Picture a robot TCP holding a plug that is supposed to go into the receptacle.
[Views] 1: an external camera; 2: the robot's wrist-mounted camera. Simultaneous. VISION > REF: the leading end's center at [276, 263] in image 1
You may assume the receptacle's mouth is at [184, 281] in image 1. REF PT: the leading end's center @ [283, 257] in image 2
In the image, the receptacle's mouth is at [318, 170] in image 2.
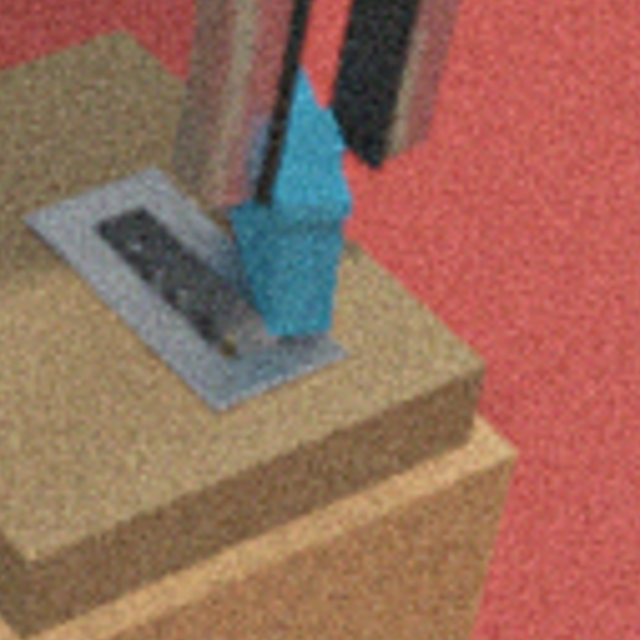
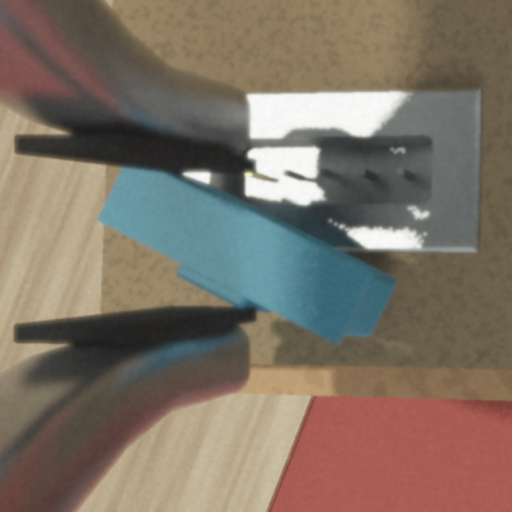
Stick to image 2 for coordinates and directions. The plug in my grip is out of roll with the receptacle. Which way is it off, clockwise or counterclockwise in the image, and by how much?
Clockwise, by 26°.
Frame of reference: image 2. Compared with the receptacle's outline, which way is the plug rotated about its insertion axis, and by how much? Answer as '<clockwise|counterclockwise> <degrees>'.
clockwise 26
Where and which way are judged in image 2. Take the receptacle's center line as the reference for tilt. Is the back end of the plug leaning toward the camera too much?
Yes
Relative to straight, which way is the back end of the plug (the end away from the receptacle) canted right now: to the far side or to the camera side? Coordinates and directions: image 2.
Camera side
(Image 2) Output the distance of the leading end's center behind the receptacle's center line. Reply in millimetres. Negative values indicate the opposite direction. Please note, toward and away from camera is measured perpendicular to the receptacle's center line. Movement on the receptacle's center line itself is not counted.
1
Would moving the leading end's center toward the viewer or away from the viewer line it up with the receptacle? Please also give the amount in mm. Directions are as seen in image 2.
1 mm toward
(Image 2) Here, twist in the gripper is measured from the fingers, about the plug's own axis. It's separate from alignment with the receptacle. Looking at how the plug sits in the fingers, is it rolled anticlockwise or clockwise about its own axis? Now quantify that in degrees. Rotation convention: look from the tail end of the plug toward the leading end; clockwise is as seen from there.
26° clockwise
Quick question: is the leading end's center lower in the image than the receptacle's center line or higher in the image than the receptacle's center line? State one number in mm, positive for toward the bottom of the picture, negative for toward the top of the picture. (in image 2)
10
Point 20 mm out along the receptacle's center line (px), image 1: [205, 126]
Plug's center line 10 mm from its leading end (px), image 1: [284, 184]
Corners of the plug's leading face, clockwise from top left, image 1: [222, 197], [284, 193], [332, 333], [267, 337]
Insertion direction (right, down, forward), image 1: [-0.07, 0.67, 0.74]
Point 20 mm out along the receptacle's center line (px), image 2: [246, 141]
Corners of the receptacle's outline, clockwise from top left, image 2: [210, 137], [432, 135], [431, 203], [208, 204]
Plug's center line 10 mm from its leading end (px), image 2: [254, 250]
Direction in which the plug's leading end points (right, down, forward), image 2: [0.13, 0.07, 0.99]
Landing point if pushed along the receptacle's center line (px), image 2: [286, 258]
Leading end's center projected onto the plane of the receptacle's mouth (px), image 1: [275, 270]
